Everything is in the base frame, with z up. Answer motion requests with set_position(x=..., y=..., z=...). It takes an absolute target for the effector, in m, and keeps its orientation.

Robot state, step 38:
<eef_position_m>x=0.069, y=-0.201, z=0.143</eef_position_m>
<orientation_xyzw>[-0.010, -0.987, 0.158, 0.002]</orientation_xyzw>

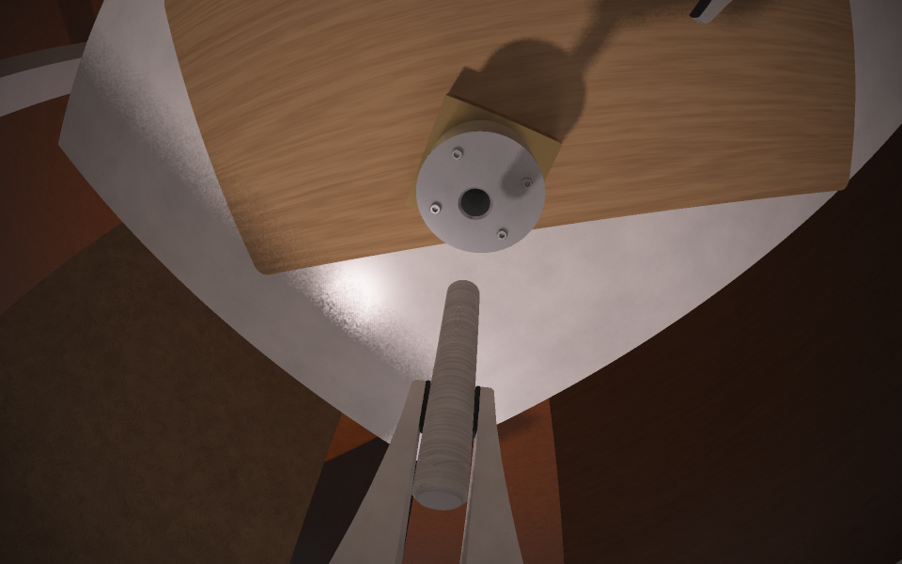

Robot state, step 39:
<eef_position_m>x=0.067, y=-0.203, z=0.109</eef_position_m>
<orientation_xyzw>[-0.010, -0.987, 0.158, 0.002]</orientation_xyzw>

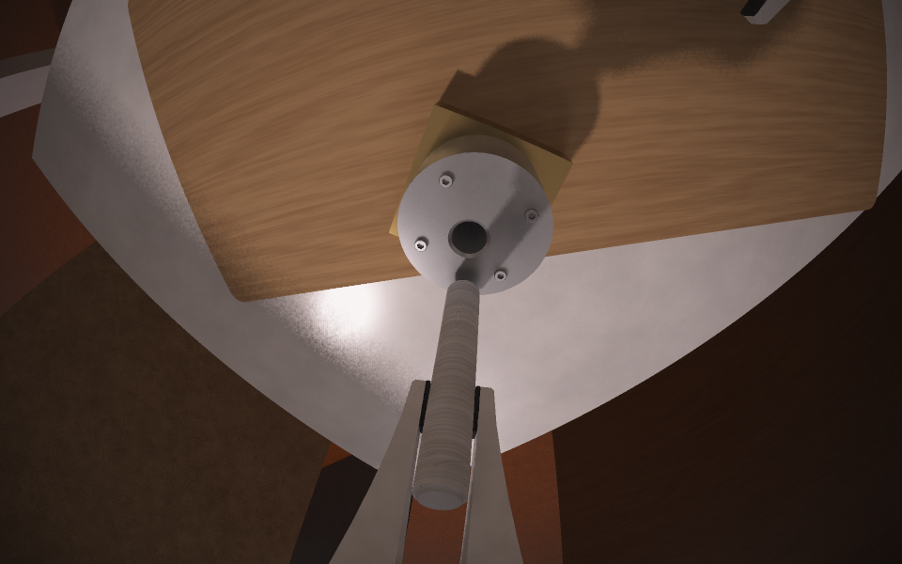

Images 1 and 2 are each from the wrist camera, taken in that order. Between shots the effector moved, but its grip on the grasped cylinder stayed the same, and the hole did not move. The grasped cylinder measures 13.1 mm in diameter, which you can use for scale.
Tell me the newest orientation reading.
[-0.010, -0.987, 0.158, 0.002]
